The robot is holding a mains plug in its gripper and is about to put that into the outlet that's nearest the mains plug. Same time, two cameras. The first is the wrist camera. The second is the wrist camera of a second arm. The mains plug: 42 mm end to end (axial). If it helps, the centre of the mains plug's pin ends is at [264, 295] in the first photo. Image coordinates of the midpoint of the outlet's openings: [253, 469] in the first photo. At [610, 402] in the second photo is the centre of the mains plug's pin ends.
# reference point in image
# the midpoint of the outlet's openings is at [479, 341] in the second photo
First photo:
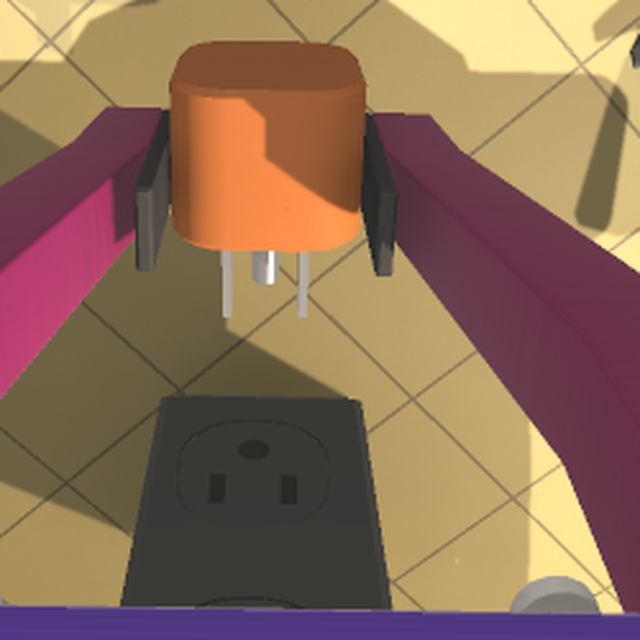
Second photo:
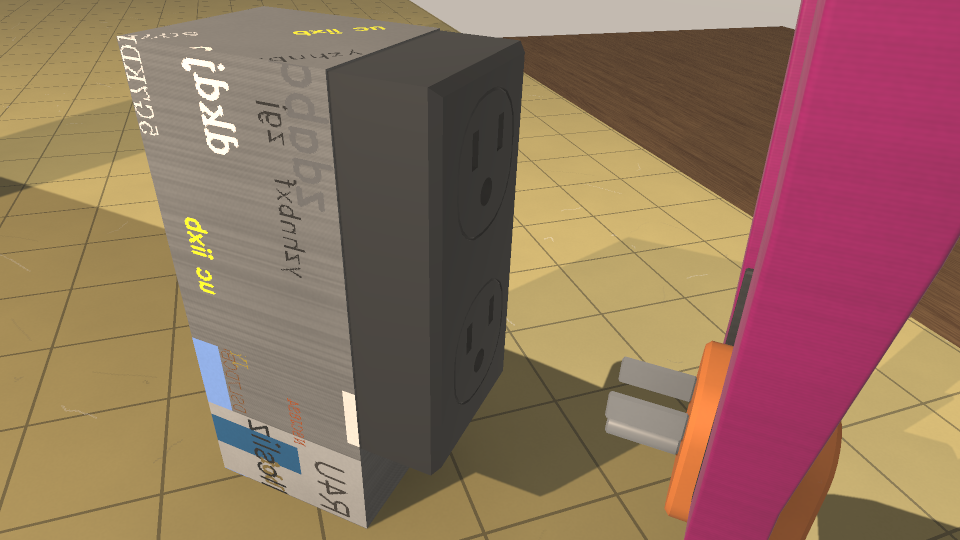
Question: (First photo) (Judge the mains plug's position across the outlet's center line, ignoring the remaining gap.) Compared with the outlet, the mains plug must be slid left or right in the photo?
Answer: Left
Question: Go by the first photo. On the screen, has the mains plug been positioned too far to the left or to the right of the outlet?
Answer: It has been positioned too far to the right.
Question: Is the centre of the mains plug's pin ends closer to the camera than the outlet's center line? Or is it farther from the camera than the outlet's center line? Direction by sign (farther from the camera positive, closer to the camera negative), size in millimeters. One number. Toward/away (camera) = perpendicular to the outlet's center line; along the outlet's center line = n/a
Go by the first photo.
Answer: 5.0
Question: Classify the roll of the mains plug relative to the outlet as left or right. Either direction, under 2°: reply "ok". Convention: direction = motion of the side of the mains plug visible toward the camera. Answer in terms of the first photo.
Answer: ok
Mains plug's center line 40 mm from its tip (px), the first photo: [268, 75]
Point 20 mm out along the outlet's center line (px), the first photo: [255, 375]
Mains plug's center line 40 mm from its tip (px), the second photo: [803, 461]
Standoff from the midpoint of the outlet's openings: 33.0 mm
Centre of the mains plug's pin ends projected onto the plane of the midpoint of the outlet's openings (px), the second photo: [476, 361]
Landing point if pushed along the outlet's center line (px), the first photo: [261, 452]
